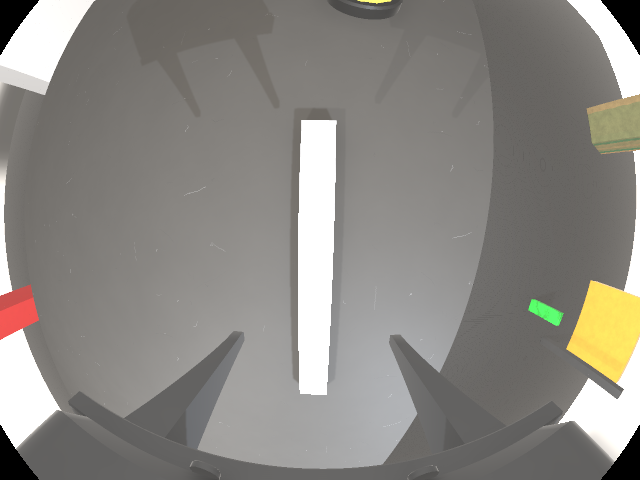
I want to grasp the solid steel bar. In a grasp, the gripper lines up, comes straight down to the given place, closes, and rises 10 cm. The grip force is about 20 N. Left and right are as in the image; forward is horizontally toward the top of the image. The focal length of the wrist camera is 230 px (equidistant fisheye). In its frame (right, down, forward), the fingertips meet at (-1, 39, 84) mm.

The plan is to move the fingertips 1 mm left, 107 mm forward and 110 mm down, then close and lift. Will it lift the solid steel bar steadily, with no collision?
No.
